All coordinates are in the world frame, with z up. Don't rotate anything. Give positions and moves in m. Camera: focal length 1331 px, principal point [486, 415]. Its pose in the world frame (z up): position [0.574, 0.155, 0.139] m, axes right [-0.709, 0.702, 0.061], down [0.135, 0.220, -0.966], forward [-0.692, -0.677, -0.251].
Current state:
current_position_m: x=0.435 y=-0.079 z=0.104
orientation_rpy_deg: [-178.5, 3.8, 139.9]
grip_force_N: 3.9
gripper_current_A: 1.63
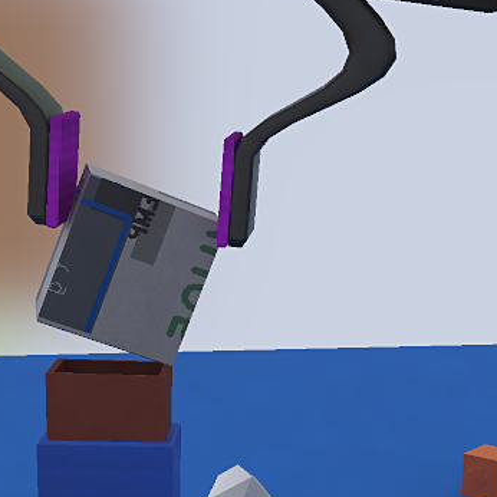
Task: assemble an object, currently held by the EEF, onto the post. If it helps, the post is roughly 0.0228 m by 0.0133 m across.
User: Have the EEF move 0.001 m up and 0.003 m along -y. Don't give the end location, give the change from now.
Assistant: x=0.000 y=-0.003 z=0.001
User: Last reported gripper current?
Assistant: 1.63 A
